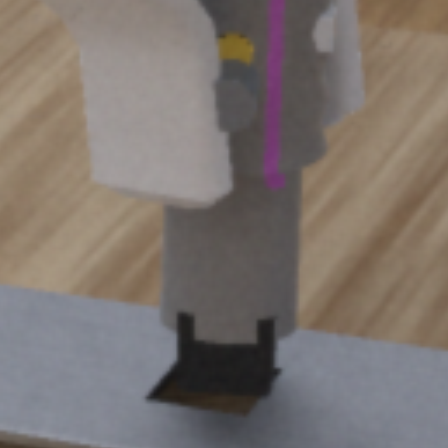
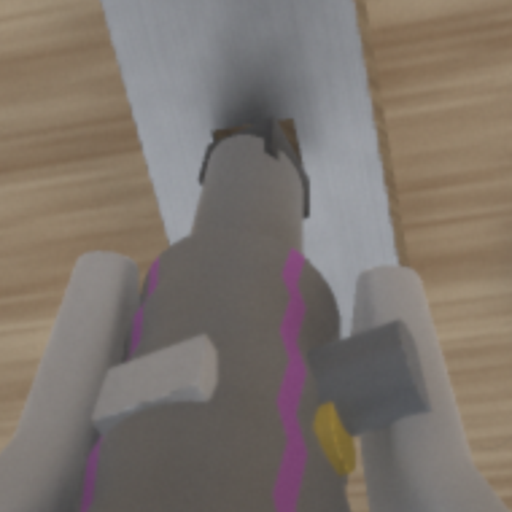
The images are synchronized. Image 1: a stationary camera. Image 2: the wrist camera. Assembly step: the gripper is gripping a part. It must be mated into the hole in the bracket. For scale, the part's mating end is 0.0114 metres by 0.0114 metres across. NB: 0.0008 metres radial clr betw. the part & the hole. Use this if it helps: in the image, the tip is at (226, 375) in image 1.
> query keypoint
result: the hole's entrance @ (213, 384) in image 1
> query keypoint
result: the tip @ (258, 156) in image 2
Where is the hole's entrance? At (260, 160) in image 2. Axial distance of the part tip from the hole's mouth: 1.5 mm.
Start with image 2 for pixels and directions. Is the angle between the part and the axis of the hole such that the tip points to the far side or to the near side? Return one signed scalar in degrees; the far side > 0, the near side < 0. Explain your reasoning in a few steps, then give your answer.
If it were straight, the part would be seen about 35° from end-on
It's seen about 33° from end-on
Its tail end leans 35 - 33 = 2° to the near side, so its tip points to the far side
Answer: 2
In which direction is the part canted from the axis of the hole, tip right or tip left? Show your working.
Tip at (258, 156)
30 mm back along its center line: (238, 322)
If it were straight, that would be at (252, 333)
The difference has a component of 13.9 px left
At about 9.58 px/mm, that's 13.9 / 9.58 = 1.5 mm
Its tail end leans asin(1.5 / 30) = 3° that way, so its tip points right
Answer: right
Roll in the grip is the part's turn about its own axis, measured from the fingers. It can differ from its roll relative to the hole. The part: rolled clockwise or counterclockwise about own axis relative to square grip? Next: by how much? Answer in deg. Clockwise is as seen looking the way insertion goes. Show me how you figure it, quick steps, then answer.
Across its tip, its midline runs from (229, 169) to (288, 144)
Square in the fingers, that would run from (225, 154) to (291, 159)
So it's rolled about 30° counterclockwise
Answer: 30° counterclockwise
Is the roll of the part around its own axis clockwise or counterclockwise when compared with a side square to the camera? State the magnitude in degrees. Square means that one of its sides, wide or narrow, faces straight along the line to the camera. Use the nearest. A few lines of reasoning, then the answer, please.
Across its tip, its midline runs from (229, 169) to (288, 144)
Square to the camera, that would run from (226, 151) to (291, 161)
So it's rolled about 34° counterclockwise
Answer: 34° counterclockwise
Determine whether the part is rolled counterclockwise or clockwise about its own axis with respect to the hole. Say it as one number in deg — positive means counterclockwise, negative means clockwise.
17
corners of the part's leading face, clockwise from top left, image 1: (187, 354), (271, 360), (267, 397), (181, 391)
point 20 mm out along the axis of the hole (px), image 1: (208, 228)
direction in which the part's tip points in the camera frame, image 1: [-0.02, 0.98, 0.20]
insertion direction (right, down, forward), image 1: [0.05, 0.98, 0.21]
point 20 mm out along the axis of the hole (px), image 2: (256, 260)
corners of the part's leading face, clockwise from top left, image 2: (214, 142), (272, 116), (303, 171), (245, 195)
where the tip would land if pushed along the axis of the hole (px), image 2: (258, 150)
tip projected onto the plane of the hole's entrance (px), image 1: (227, 387)
